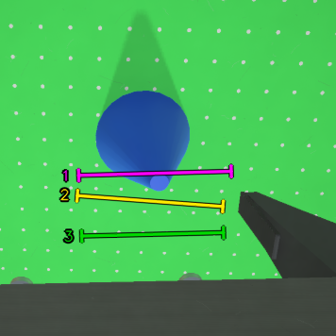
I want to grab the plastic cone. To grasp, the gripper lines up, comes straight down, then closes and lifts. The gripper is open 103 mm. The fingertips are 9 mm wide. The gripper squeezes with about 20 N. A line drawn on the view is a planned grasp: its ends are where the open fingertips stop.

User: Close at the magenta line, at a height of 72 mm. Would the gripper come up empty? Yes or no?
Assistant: No
